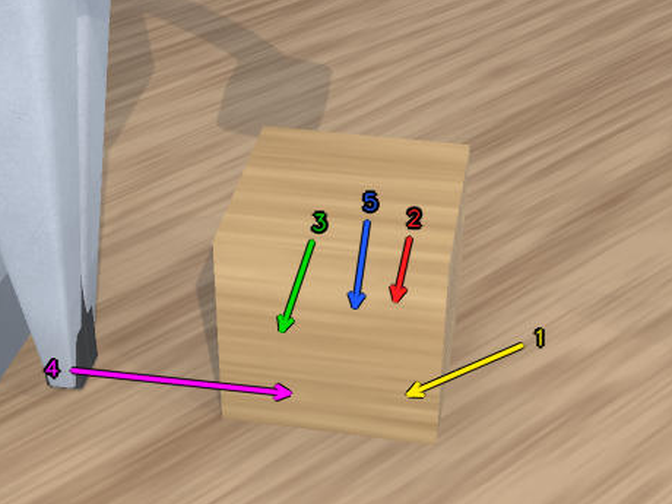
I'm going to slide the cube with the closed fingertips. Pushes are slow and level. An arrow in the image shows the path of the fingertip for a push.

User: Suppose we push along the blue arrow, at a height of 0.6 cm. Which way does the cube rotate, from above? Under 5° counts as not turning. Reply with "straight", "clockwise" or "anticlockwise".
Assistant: straight
